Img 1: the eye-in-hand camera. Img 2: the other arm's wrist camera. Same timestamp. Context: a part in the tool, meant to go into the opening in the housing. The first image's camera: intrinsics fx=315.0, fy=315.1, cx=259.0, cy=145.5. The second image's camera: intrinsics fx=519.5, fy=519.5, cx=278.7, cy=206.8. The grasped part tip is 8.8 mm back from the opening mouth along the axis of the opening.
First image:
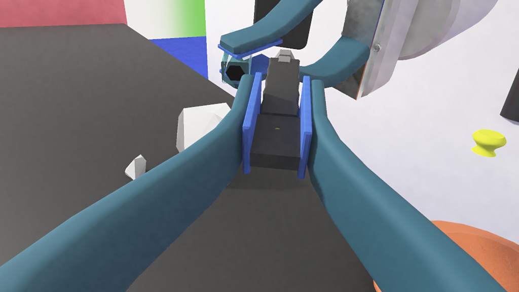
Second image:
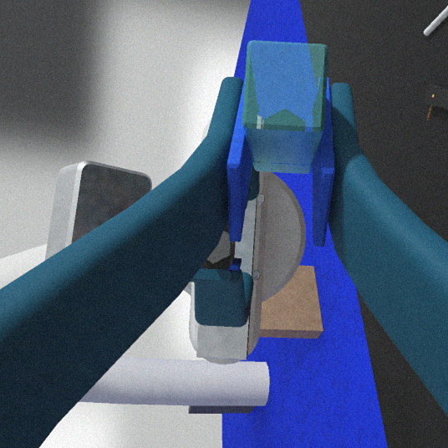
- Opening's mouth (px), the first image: [235, 73]
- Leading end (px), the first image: [284, 57]
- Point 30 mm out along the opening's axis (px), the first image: [226, 118]
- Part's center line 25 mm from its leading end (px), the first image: [281, 92]
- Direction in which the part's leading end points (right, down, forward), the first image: [0.10, -0.63, 0.77]
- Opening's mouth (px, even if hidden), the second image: [283, 142]
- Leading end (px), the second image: [214, 245]
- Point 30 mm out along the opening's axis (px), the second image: [282, 171]
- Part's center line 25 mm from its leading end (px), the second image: [221, 241]
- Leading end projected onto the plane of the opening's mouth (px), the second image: [208, 243]
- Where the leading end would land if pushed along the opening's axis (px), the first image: [284, 46]

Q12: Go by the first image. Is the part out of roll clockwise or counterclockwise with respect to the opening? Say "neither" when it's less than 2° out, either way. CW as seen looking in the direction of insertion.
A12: neither

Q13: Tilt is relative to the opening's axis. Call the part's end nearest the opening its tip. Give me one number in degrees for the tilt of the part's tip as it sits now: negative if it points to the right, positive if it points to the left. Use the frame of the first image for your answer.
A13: -4°

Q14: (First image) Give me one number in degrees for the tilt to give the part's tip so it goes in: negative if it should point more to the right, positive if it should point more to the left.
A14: +4°

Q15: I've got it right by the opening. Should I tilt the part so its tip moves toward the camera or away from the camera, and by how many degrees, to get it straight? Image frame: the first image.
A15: Tip toward the camera, 3°

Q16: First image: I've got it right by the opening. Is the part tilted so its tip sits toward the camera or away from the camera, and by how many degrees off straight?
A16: Tip away from the camera, 3°

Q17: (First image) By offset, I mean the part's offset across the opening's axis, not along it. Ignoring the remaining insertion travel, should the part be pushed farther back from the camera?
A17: Yes.

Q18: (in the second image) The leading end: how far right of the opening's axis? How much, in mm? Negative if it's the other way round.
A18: -13.5

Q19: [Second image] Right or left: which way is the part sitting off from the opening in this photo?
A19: left

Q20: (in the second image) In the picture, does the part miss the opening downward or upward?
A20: It misses downward in the picture.

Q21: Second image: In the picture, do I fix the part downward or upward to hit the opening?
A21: Fix it upward in the picture.
